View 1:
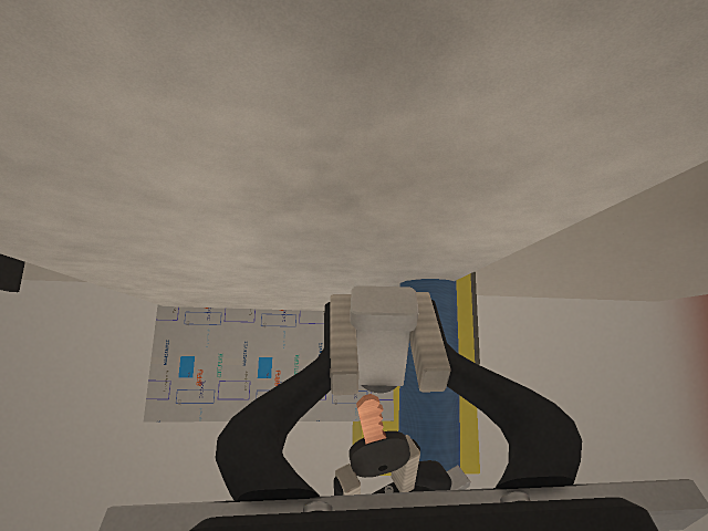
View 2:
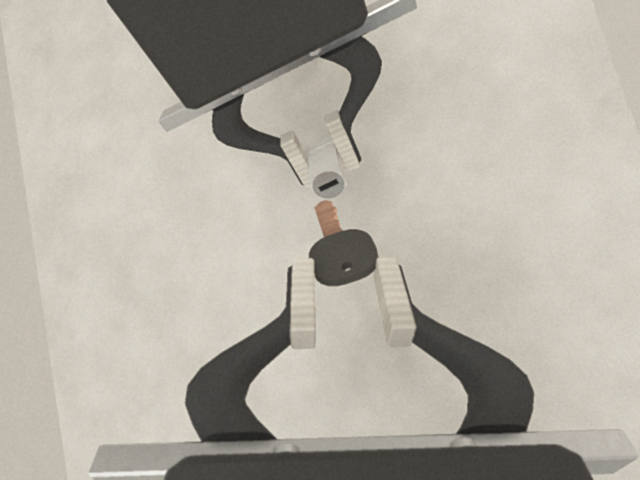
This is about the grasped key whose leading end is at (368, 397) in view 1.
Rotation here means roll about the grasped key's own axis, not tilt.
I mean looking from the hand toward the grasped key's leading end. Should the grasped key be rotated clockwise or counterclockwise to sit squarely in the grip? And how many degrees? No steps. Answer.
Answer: Clockwise, 16 degrees
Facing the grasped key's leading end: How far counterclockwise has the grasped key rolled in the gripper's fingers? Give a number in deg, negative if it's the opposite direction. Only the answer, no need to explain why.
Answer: -16
